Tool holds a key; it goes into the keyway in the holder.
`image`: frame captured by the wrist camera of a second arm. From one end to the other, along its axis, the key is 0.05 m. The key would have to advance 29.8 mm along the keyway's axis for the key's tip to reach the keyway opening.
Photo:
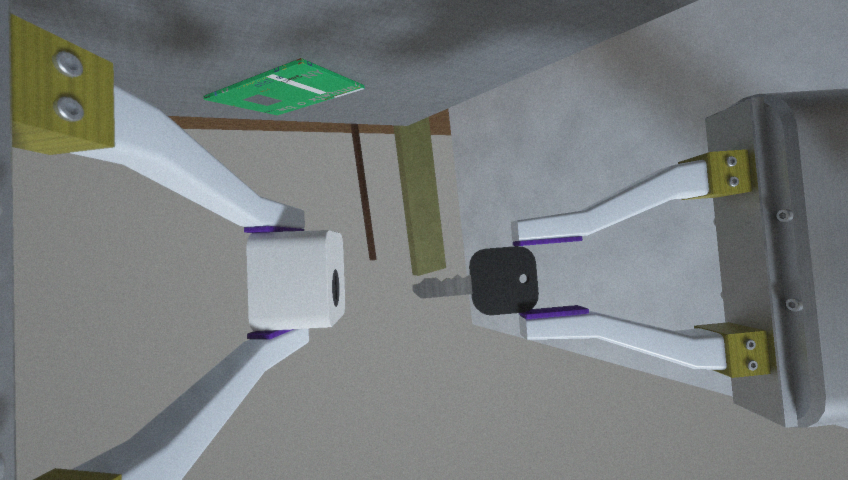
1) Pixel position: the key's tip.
(412,288)
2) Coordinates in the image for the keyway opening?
(335,287)
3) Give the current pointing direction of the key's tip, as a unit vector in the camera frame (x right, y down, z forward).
[-1.00, 0.08, -0.05]
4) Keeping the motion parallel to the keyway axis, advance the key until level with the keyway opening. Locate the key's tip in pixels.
(337,291)
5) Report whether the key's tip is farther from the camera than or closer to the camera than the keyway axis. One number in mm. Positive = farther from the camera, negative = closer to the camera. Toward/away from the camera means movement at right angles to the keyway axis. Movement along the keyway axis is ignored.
2.4
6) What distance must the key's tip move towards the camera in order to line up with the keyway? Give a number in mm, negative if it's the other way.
2.4
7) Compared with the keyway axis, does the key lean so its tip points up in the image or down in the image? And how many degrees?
down, 2°
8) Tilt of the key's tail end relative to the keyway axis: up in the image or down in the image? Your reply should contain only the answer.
up
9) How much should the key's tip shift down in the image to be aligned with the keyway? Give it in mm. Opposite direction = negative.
-1.6
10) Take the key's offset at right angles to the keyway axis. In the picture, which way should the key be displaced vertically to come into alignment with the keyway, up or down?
Up
